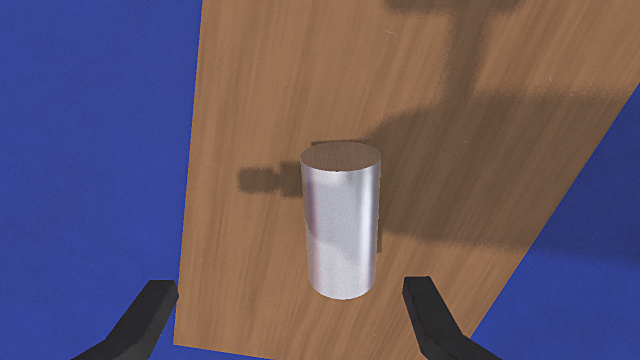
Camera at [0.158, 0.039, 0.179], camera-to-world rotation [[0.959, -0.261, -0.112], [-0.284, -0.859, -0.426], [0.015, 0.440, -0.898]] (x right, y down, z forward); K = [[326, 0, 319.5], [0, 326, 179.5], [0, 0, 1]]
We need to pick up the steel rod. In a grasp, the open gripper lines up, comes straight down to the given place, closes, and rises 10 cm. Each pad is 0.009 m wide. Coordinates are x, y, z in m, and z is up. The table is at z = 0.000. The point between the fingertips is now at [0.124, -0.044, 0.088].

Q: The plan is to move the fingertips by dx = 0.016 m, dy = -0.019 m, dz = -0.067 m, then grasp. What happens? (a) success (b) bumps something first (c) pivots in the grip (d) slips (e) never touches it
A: a

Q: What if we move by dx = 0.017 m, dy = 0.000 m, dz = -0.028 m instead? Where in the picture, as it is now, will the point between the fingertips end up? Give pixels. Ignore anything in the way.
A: [330, 232]

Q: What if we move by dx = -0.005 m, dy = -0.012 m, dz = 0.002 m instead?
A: [289, 317]

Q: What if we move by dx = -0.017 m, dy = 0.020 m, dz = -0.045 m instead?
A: [249, 196]

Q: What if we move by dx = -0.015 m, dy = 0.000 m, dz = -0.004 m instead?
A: [253, 287]
